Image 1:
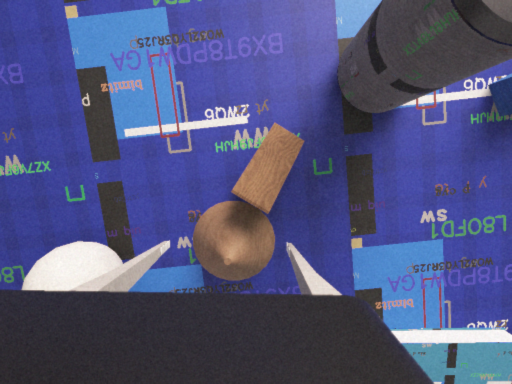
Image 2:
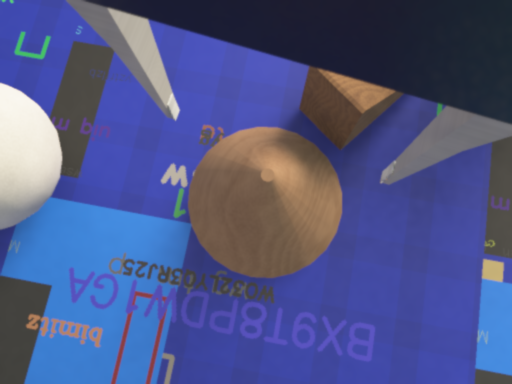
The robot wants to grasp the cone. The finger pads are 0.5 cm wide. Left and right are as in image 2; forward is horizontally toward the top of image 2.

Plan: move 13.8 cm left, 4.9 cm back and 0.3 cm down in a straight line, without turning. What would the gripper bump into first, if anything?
The ball
